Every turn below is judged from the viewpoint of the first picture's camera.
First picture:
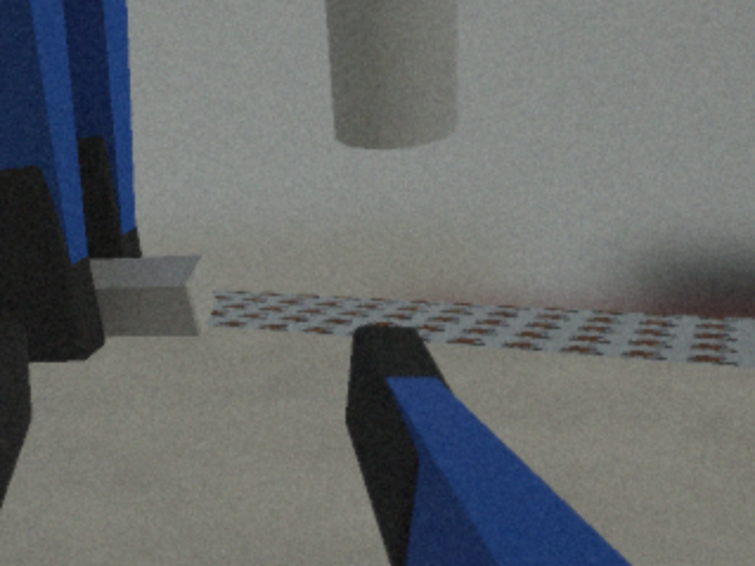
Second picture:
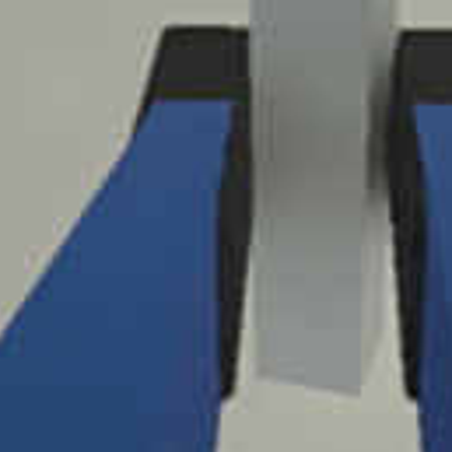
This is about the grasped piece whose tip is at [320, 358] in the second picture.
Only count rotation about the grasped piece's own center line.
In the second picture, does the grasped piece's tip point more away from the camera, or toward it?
away

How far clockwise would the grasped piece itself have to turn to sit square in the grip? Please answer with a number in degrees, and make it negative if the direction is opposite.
16
